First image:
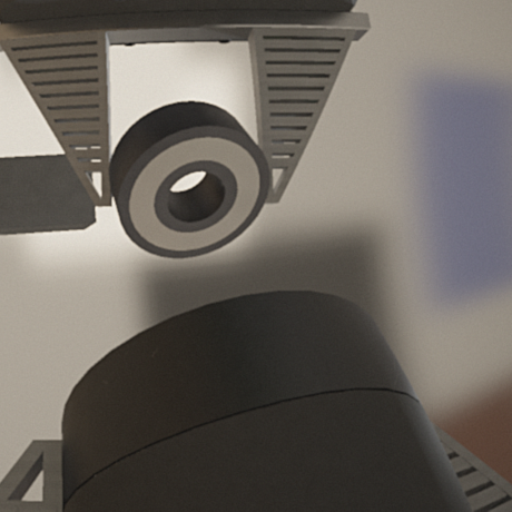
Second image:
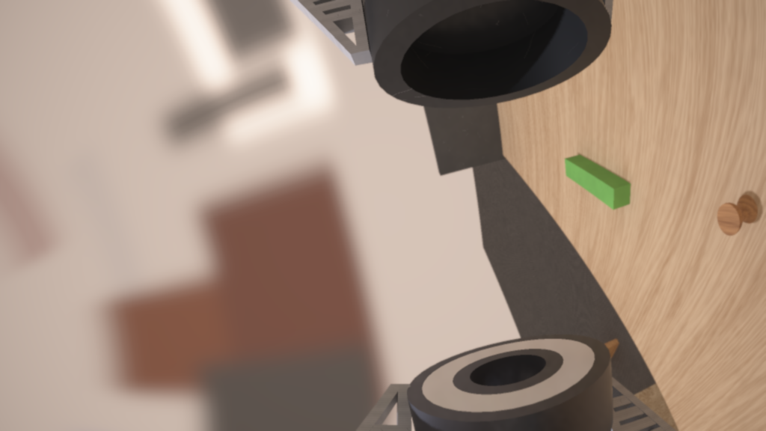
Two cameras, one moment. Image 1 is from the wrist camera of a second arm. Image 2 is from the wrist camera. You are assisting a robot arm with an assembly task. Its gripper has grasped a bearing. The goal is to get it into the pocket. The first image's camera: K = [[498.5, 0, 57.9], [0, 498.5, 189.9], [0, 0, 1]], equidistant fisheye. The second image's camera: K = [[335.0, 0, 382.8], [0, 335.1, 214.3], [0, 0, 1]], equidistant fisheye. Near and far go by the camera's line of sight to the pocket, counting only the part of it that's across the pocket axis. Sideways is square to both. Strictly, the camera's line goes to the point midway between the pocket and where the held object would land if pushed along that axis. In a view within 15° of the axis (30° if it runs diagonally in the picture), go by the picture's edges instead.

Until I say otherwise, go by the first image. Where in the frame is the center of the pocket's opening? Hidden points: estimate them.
(230,412)

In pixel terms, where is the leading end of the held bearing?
(196,198)

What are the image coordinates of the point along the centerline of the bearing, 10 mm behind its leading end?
(186,178)

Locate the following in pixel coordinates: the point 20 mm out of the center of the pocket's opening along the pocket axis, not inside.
(206,329)

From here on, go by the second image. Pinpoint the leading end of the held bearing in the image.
(507,369)

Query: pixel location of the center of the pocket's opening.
(496,60)

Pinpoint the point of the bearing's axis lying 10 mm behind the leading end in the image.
(513,407)

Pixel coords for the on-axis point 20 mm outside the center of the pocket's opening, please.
(517,141)

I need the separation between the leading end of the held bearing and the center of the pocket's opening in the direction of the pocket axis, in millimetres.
68.6

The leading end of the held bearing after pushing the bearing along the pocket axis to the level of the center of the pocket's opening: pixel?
(459,64)

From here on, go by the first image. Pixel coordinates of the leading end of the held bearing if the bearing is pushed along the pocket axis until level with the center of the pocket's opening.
(277,406)

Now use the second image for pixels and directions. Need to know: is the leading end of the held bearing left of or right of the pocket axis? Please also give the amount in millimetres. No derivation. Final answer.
8.7 mm left

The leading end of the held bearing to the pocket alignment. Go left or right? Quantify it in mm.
8.7 mm right

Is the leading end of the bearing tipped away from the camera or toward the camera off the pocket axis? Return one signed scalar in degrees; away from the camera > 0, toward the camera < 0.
2

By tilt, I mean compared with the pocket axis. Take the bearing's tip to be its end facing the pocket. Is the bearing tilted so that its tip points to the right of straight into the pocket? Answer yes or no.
no

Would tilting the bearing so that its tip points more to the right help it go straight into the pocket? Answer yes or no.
yes
